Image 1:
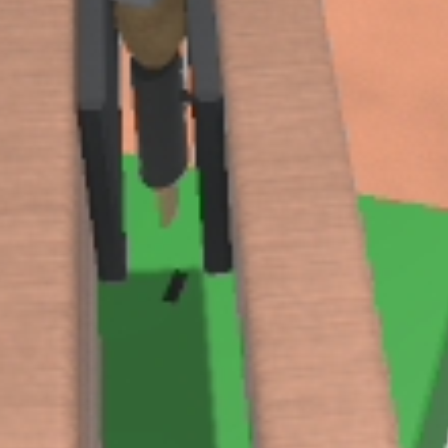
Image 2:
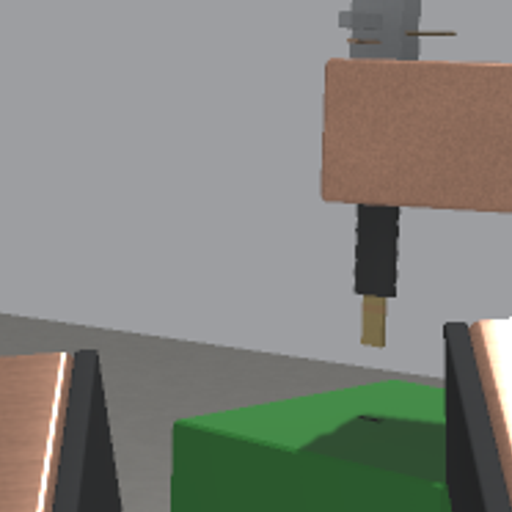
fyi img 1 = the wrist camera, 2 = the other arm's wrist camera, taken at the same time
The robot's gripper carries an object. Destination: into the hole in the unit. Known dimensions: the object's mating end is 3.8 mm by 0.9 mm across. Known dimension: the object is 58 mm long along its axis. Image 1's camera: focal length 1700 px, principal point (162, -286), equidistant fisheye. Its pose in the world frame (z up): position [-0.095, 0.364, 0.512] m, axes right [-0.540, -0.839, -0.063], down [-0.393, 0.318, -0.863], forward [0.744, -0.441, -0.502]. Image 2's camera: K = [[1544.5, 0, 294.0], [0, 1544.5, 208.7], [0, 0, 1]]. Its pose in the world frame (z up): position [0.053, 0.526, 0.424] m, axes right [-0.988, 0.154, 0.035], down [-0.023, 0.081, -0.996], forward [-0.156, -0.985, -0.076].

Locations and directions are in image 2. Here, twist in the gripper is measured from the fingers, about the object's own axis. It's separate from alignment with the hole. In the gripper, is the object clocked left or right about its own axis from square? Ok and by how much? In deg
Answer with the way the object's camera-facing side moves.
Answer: 20° left
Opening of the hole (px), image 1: (175, 286)
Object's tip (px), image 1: (169, 215)
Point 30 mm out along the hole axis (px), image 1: (156, 74)
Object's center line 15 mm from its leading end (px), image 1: (159, 106)
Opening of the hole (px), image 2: (370, 419)
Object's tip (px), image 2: (372, 345)
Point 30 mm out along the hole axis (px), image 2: (378, 214)
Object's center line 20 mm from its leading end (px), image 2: (378, 209)
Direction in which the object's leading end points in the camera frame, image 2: [-0.03, 1.00, 0.08]
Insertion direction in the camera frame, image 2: [-0.03, 1.00, 0.08]
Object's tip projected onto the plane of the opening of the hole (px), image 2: (370, 419)
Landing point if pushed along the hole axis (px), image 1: (175, 285)
